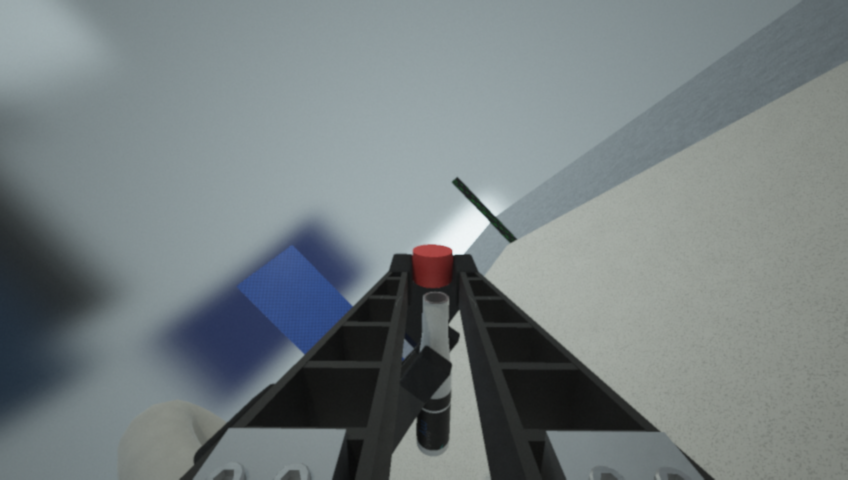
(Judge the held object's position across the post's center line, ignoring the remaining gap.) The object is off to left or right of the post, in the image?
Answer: Left
